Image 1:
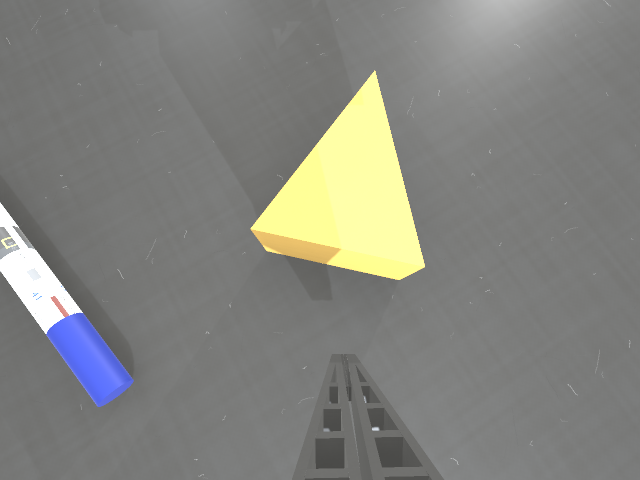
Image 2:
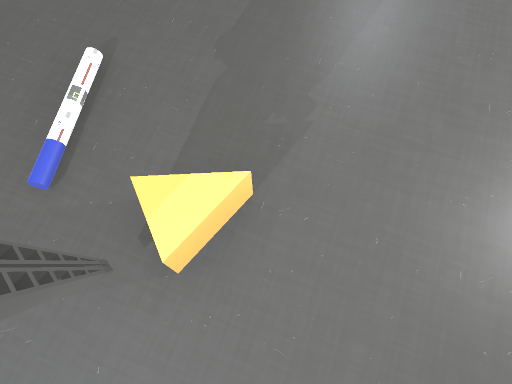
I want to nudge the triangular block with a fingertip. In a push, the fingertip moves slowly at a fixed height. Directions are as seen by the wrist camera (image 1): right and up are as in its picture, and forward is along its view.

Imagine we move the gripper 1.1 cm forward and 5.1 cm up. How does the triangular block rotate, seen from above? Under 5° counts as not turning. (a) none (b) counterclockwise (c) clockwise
a

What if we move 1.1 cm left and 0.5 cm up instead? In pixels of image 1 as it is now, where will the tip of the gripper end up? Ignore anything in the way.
(318, 347)
